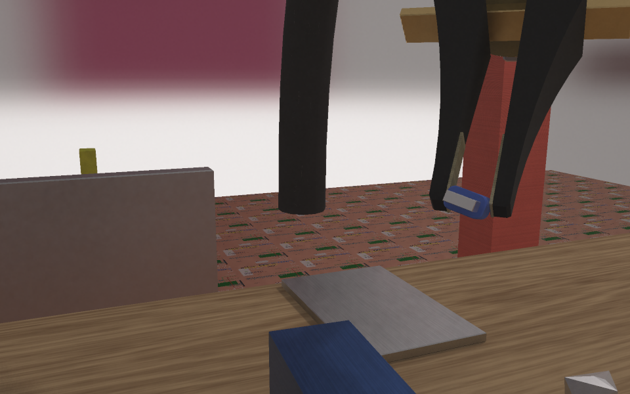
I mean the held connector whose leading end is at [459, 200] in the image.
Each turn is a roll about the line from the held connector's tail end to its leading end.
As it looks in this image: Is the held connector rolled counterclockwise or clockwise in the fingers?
Clockwise
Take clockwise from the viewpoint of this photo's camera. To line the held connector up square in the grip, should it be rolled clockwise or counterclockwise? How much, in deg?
Counterclockwise, 15°
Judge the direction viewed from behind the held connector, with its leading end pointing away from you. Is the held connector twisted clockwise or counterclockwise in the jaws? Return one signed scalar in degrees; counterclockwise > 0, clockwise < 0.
15
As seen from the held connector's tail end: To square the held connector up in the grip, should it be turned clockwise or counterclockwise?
Clockwise
